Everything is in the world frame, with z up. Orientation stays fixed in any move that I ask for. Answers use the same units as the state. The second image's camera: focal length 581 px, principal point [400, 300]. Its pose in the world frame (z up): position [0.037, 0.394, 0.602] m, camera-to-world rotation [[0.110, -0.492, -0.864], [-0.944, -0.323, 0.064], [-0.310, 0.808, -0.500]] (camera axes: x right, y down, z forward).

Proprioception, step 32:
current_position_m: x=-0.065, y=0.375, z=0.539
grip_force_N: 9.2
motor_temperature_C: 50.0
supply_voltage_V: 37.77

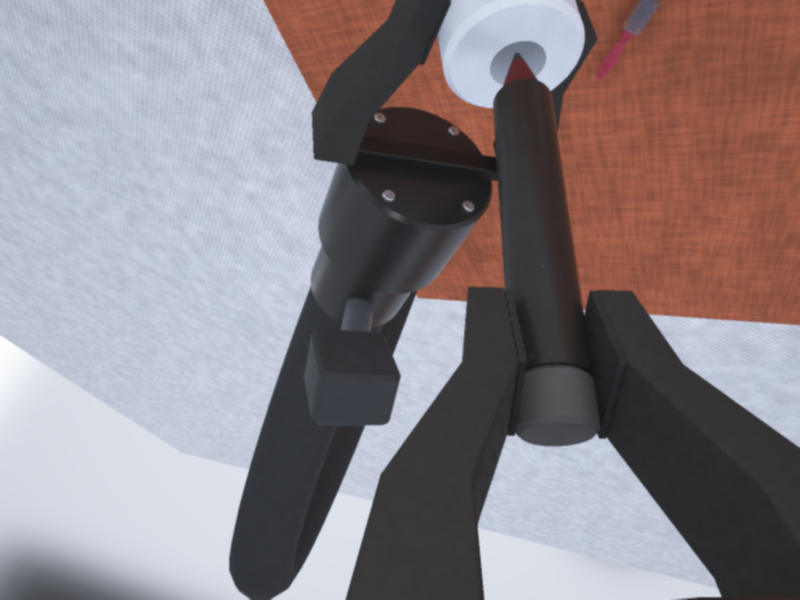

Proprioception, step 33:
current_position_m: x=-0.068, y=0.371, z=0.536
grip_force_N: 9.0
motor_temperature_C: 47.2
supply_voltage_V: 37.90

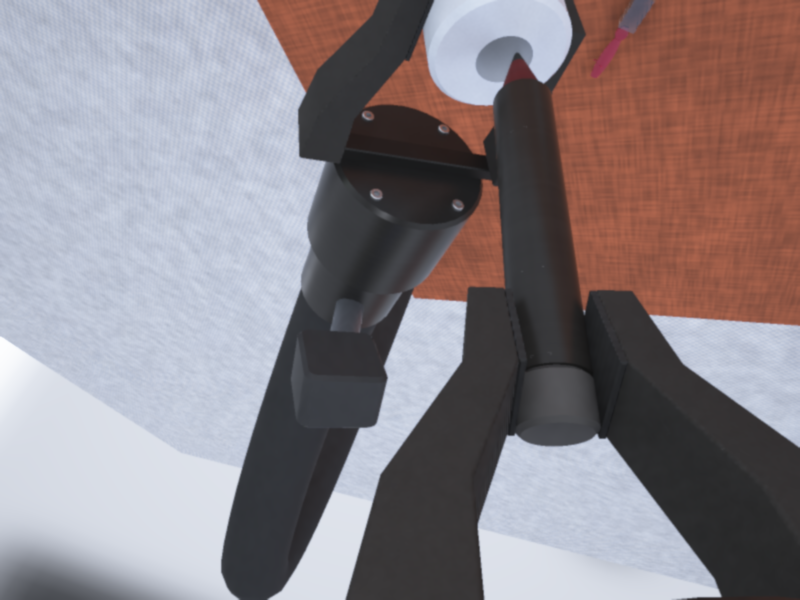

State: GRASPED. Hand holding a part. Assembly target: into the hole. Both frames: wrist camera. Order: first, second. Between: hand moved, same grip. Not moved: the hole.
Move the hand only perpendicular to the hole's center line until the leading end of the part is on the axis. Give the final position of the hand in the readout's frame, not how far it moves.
x=-0.072, y=0.373, z=0.537

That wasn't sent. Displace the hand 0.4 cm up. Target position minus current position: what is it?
x=0.000, y=0.000, z=0.004

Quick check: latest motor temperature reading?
47.2 C

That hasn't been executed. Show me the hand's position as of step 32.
x=-0.065, y=0.375, z=0.539
